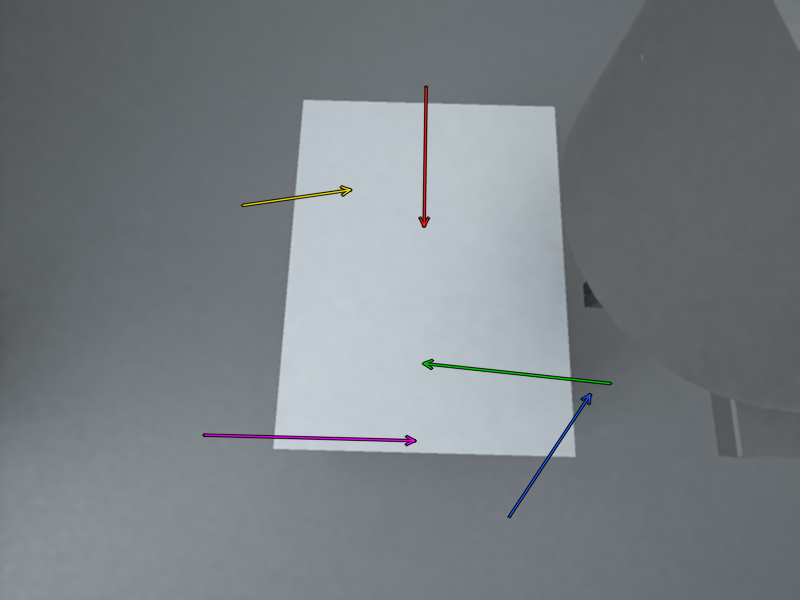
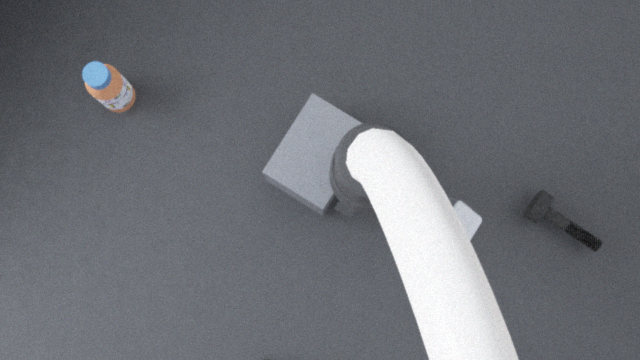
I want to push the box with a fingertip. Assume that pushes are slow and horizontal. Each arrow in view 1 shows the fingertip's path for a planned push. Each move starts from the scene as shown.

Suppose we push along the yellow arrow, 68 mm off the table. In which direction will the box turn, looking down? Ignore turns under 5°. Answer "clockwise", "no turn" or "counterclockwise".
clockwise

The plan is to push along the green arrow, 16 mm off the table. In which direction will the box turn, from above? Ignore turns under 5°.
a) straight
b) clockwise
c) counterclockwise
b

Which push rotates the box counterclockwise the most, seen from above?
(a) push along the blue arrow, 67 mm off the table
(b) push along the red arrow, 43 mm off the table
(a)
